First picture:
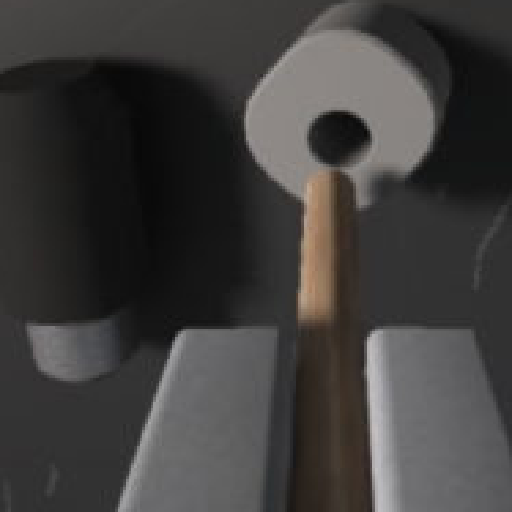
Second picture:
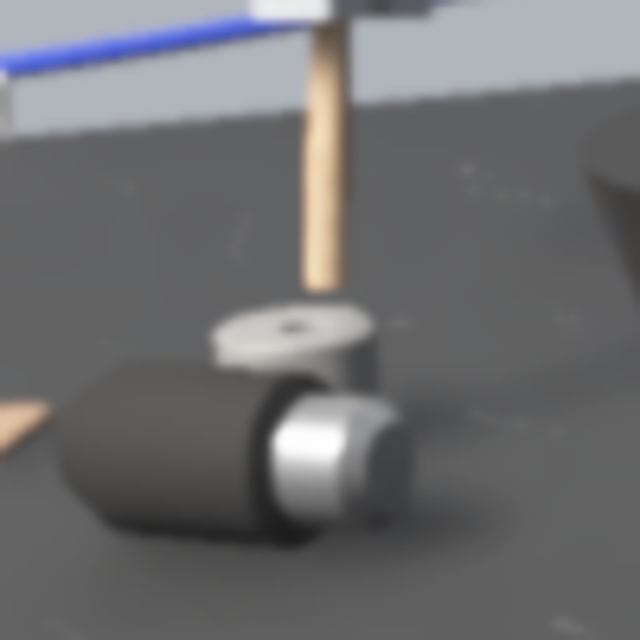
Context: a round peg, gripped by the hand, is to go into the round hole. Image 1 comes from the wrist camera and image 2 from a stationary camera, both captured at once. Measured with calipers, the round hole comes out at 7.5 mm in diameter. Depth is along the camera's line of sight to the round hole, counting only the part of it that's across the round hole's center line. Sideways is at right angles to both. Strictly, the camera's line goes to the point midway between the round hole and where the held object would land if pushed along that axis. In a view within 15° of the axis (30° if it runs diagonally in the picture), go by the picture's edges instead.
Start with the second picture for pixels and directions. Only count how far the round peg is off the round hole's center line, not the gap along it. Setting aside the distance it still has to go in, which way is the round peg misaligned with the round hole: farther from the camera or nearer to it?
Nearer
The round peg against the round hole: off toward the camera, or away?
toward the camera
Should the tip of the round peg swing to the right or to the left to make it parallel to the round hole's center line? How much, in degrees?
7° right
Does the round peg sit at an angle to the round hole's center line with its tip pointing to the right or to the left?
Left
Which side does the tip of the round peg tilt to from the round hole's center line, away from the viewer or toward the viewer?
Toward
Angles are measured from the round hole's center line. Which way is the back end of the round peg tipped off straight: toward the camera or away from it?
The back end is tipped away from the camera.
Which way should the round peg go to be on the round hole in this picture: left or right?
left
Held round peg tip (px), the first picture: (331, 192)
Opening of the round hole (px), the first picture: (340, 140)
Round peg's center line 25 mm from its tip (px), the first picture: (331, 305)
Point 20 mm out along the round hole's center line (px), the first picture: (304, 211)
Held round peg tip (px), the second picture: (327, 285)
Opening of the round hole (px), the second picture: (306, 326)
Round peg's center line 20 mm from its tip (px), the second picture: (330, 137)
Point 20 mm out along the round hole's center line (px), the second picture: (292, 182)
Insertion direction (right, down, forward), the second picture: [0.09, 0.95, 0.30]
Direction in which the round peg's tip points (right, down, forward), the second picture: [-0.02, 0.99, 0.15]
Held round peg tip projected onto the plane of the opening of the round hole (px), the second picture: (331, 328)
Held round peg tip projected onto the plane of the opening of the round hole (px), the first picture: (340, 172)
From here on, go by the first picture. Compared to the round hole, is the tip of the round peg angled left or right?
Left.
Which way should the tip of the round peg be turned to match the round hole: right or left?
Right
